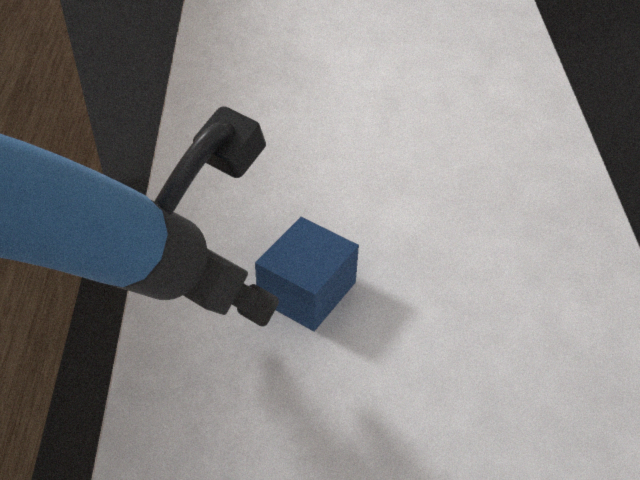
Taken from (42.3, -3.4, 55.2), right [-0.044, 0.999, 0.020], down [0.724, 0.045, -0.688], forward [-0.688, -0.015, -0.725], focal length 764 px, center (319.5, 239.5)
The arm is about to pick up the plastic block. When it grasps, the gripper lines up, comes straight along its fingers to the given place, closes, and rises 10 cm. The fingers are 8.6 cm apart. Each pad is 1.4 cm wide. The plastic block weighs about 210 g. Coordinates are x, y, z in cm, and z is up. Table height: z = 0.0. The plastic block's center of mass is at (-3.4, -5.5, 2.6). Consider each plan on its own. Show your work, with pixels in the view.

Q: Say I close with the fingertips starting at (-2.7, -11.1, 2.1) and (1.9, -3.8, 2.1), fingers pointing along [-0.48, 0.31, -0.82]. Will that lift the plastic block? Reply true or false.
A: Open fingertips: (246, 279) and (323, 323)
Their height above the table: 2.1 cm
Way in: clear.
The fingers overlap it by 1.1 cm from their tips.
Width at the pads: 6.3 cm
Once gripped, the pads press on it head-on.
Weight: about 210 g
Center of mass: (307, 272)
The pads can hold that.
Answer: true

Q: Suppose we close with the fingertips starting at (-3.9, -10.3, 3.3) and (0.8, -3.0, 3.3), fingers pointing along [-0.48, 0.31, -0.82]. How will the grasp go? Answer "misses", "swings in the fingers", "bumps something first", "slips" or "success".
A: Open fingertips: (255, 261) and (333, 305)
Their height above the table: 3.3 cm
Way in: clear.
The fingers overlap it by 2.4 cm from their tips.
Width at the pads: 6.3 cm
Once gripped, the pads press on it head-on.
Weight: about 210 g
Center of mass: (307, 272)
The pads can hold that.
Answer: success

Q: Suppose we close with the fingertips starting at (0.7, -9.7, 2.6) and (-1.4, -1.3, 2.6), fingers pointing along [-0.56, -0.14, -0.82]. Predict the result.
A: Open fingertips: (257, 306) and (353, 291)
Their height above the table: 2.6 cm
Way in: clear.
The fingers overlap it by 3.2 cm from their tips.
They meet a corner or a slope.
That's too steep for friction to hold.
Answer: It slips out as the fingers close.
